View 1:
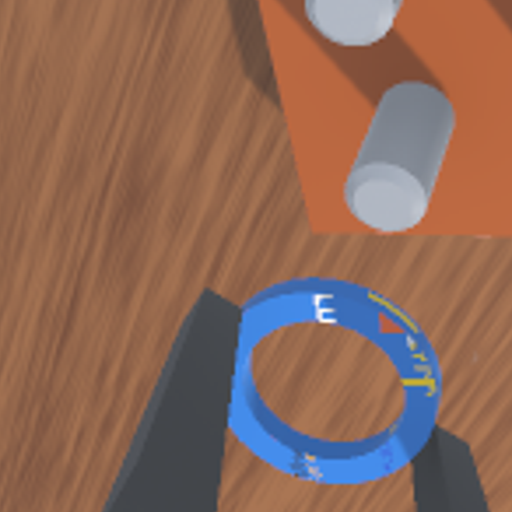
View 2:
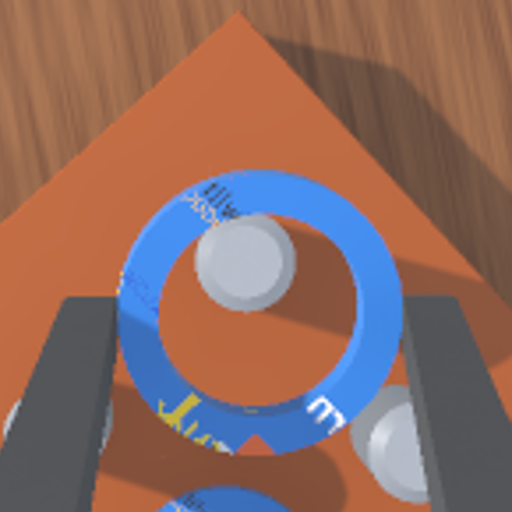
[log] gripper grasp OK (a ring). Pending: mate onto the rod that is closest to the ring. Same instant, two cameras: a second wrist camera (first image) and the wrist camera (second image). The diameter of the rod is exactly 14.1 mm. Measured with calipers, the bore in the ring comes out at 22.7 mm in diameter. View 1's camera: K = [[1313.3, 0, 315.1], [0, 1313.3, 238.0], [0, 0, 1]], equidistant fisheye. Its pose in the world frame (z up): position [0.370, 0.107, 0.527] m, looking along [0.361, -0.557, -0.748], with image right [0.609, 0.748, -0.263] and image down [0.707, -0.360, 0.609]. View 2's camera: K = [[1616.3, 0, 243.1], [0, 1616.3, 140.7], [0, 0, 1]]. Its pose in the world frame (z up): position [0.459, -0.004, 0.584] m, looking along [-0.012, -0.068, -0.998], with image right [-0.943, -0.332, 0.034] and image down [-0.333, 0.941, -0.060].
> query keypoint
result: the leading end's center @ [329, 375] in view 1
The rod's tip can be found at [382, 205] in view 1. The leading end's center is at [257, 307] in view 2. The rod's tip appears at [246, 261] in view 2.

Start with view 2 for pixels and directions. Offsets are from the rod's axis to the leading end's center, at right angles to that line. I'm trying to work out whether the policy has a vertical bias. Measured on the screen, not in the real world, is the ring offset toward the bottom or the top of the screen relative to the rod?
Bottom

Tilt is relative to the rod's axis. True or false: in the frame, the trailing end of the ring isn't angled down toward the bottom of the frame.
False

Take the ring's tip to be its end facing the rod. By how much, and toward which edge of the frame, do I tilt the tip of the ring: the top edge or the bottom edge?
10° toward the bottom edge
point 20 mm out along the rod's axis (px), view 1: [353, 281]
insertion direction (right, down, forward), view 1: [0.26, -0.61, 0.75]
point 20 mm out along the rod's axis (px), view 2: [251, 264]
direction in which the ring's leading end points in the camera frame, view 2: [-0.10, -0.12, 0.99]
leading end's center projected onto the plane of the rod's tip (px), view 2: [244, 294]
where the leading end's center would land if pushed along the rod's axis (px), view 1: [398, 189]
